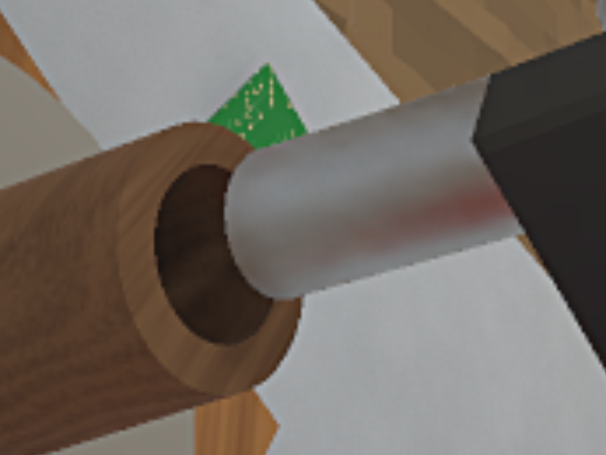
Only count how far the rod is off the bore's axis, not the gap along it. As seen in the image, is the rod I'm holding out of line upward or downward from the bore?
upward
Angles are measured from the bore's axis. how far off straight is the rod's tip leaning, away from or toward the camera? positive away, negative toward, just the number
+4°
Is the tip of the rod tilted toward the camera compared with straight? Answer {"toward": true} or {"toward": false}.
{"toward": false}
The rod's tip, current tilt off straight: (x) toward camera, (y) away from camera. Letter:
y
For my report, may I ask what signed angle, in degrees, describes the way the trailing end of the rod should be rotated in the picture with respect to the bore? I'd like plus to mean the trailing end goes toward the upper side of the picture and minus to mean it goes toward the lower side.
+2°
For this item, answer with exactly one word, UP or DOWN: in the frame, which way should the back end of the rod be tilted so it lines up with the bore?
UP
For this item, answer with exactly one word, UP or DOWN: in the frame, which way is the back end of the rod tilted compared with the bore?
DOWN
